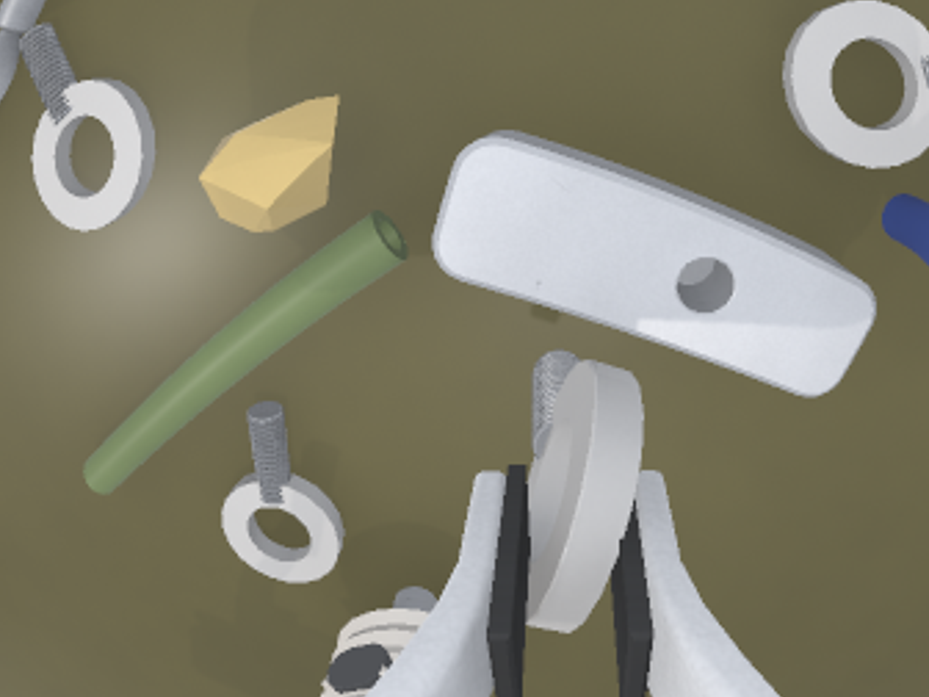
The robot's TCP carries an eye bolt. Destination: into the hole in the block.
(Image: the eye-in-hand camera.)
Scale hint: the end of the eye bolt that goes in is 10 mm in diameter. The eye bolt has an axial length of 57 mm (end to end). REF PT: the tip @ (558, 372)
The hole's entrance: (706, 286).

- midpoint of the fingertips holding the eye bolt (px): (569, 506)
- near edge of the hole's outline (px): (701, 259)
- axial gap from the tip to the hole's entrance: 3.6 mm
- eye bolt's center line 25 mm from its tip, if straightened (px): (556, 441)
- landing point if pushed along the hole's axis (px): (559, 365)
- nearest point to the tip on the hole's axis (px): (710, 292)
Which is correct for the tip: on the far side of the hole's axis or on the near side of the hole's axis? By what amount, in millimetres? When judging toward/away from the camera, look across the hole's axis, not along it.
8.8 mm to the far side
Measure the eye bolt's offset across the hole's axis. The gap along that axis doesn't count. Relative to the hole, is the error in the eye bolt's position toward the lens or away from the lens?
Away from the lens
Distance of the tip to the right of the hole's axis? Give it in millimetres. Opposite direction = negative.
-30.5
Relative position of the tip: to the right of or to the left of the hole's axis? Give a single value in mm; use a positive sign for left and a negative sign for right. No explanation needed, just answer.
30.5
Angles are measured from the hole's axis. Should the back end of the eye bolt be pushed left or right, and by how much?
Left, 3°
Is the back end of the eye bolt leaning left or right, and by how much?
Right, 3°
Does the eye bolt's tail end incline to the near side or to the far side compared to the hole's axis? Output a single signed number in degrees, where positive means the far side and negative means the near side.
1
